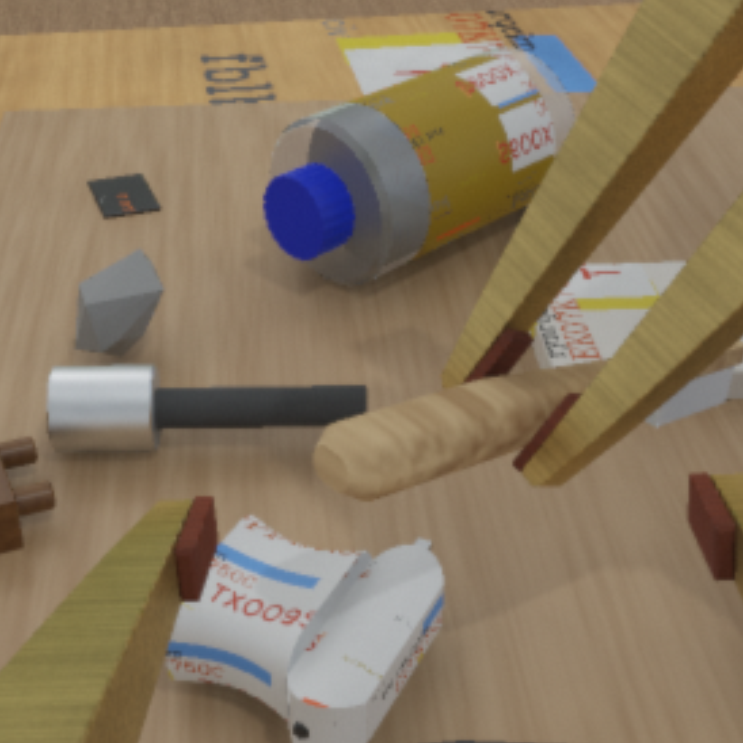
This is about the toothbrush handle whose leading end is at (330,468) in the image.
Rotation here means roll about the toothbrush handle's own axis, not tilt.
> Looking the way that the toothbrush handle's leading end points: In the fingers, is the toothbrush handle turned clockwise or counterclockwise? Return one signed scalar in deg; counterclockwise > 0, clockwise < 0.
-17
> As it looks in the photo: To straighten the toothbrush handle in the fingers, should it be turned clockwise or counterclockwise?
clockwise
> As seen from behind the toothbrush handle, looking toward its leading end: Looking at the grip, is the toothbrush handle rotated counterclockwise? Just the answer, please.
no
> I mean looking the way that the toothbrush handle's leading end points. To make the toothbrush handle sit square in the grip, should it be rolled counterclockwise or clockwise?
counterclockwise
